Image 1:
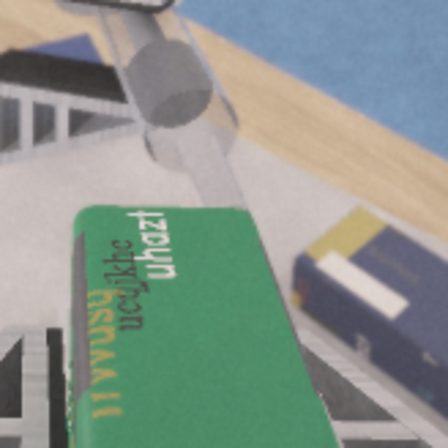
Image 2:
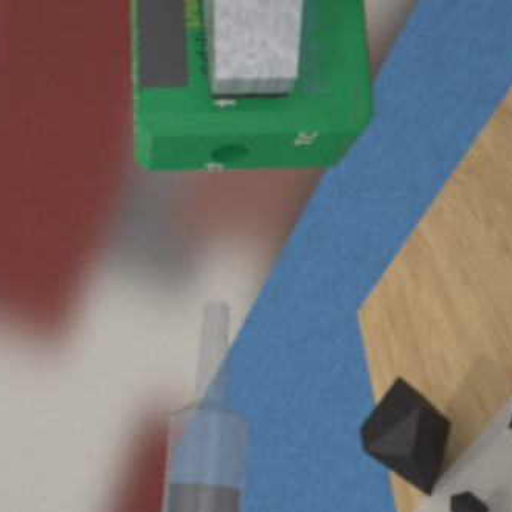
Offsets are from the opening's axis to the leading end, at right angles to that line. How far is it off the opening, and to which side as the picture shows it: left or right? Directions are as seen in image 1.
11.1 mm to the right
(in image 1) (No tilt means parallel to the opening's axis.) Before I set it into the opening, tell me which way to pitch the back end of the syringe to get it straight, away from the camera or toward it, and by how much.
Away from the camera by 9.1°
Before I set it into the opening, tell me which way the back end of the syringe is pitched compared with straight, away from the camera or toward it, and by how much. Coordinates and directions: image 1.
Toward the camera by 9.1°
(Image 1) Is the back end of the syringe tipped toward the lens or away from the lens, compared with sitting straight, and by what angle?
Toward the lens, 9.1°
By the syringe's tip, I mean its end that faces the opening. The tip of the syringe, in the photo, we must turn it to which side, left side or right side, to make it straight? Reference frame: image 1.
left
